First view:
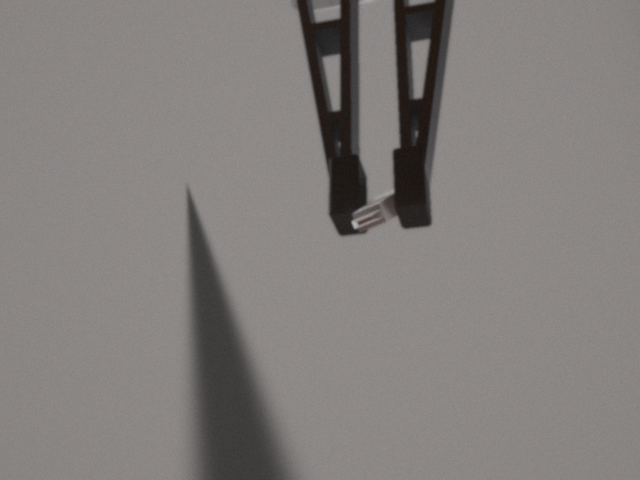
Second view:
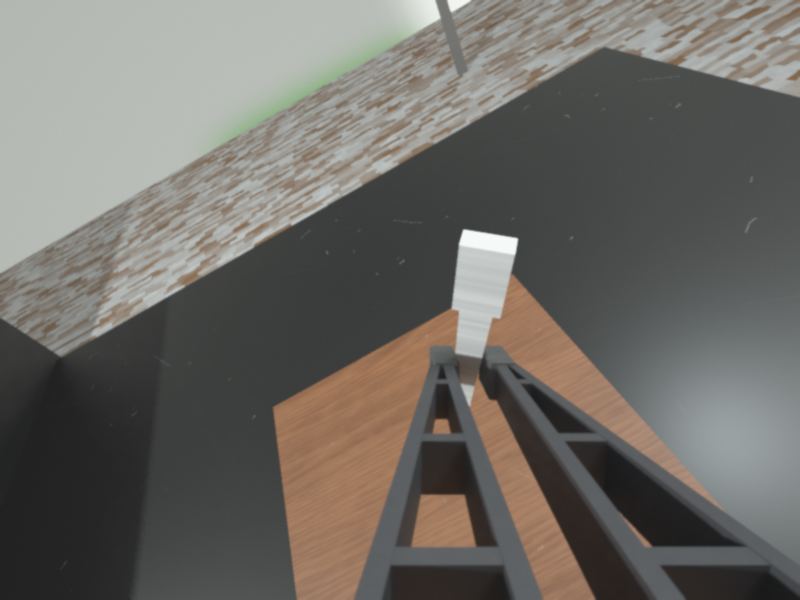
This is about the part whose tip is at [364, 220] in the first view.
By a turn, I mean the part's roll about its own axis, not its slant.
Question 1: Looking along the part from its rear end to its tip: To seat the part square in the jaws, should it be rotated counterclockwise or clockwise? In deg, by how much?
counterclockwise, 16 deg
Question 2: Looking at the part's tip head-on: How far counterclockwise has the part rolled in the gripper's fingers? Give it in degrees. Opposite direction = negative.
16
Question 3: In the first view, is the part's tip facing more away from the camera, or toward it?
toward
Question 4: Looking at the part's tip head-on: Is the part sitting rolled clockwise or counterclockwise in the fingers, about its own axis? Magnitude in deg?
counterclockwise, 16 deg
